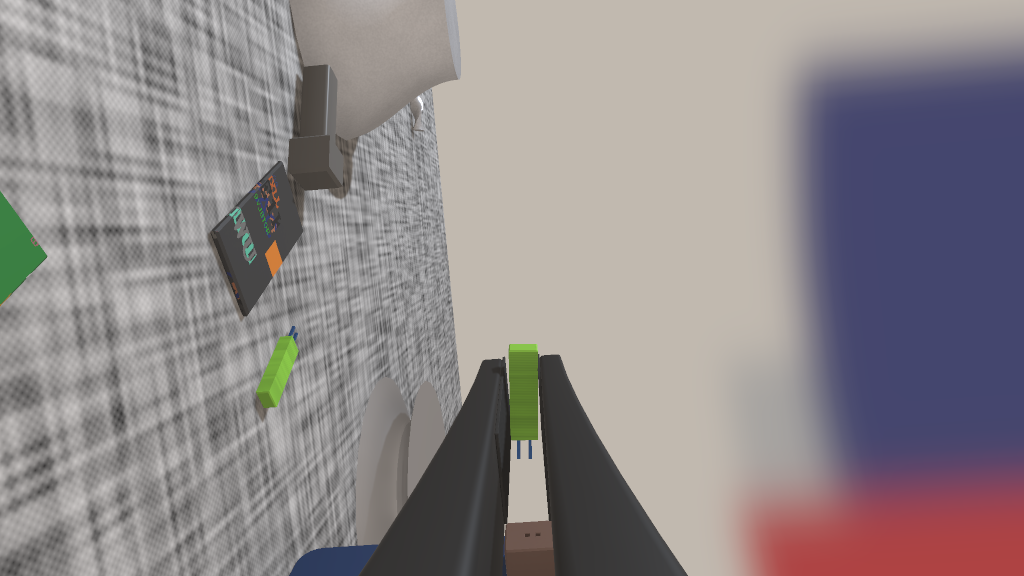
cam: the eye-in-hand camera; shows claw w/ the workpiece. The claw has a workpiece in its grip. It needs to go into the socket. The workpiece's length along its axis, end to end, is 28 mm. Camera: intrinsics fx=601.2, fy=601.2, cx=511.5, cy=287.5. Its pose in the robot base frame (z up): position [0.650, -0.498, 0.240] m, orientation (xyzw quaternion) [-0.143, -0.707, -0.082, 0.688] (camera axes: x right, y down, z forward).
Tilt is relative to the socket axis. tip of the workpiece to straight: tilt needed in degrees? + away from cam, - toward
-6.5°

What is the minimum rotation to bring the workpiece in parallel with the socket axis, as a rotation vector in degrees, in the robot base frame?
[4, 0, -6]

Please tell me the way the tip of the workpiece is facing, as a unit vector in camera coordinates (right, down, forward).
[0.02, 0.94, 0.35]

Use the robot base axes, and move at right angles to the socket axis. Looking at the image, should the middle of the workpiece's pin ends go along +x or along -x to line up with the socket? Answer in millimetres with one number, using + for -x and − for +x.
2.8

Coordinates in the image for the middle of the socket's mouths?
(532, 534)

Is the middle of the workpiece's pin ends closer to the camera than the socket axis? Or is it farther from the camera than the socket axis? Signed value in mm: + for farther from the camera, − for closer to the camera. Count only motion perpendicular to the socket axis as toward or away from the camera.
-2.8

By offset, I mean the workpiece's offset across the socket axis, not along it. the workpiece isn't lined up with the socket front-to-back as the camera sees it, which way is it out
forward, toward the camera

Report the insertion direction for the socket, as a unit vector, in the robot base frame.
[0.07, 1.00, 0.00]

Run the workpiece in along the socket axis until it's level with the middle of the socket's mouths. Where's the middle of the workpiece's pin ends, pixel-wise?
(532, 542)

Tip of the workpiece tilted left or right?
Left

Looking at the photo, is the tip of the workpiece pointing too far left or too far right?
It's pointing too far left.

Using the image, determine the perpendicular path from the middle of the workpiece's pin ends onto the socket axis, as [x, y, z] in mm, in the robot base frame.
[-2.8, 0.2, 0.1]

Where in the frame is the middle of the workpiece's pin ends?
(524, 458)

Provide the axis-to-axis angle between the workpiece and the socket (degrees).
7.6
